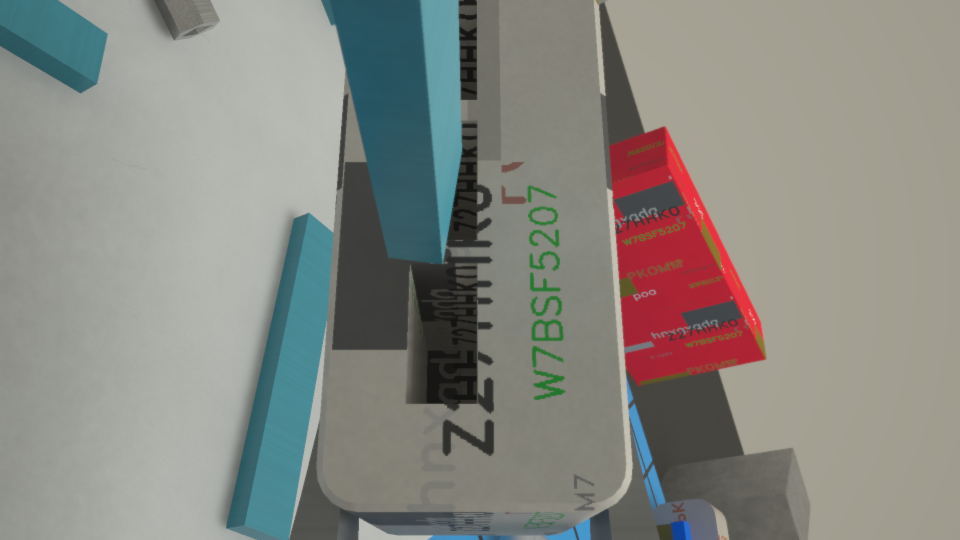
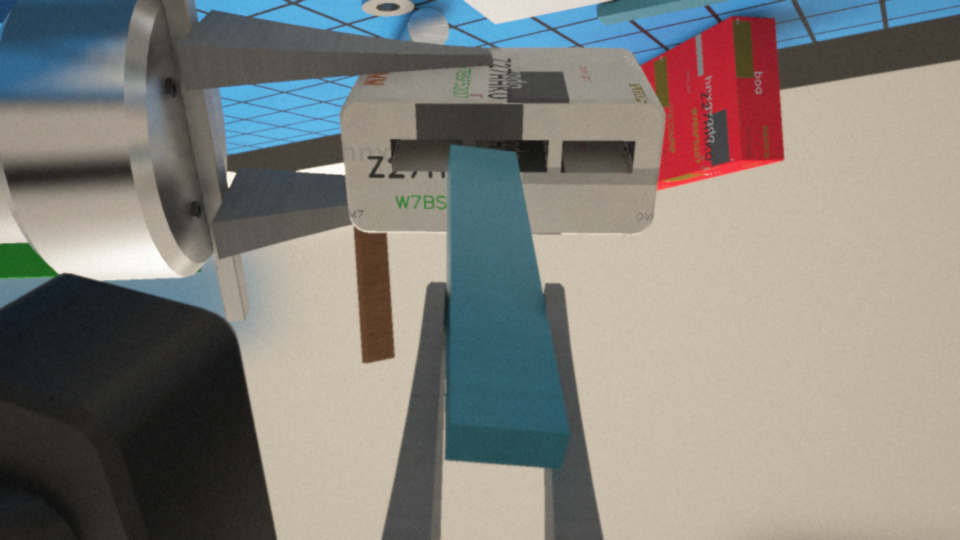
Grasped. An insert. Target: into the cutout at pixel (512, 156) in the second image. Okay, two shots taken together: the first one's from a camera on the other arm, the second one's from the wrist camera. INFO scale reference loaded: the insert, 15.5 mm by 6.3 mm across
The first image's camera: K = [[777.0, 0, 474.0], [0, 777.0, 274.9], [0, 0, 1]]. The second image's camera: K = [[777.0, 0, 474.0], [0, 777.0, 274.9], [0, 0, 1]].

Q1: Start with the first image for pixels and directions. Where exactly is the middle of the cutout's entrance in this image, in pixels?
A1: [445, 178]

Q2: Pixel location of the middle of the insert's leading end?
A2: [426, 202]

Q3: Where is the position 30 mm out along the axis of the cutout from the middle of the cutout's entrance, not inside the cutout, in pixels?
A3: [434, 24]

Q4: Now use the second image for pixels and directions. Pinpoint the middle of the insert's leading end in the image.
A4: [481, 160]

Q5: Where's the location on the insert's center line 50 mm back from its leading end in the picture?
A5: [490, 267]

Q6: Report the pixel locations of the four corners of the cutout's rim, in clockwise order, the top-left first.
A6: [475, 139], [548, 140], [547, 172], [476, 172]

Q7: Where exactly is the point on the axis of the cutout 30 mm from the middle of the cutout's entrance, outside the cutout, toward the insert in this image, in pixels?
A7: [513, 210]

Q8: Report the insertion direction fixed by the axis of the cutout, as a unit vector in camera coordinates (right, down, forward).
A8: [0.03, -0.51, 0.86]

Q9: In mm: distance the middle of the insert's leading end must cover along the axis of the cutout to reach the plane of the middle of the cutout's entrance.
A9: 7 mm

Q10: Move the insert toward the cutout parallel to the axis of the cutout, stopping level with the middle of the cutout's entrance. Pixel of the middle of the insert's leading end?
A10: [482, 148]

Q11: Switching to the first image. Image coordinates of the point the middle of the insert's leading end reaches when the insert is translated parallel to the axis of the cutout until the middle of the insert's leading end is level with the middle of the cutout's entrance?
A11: [429, 229]

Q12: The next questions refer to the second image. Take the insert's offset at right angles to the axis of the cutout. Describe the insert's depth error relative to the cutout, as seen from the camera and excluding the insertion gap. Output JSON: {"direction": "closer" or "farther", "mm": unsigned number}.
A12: {"direction": "closer", "mm": 2}

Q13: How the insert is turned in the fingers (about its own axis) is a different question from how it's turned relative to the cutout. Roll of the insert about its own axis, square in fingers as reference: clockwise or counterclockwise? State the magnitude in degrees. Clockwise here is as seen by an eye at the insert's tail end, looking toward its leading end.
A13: clockwise, 8°

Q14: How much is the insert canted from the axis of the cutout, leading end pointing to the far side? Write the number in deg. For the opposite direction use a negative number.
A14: 0

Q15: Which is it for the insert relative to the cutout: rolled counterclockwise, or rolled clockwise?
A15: clockwise

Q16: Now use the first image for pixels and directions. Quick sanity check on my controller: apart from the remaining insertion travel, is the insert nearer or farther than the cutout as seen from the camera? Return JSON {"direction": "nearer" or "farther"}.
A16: {"direction": "nearer"}

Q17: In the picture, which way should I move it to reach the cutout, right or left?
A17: right

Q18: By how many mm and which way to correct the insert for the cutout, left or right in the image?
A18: 3 mm right
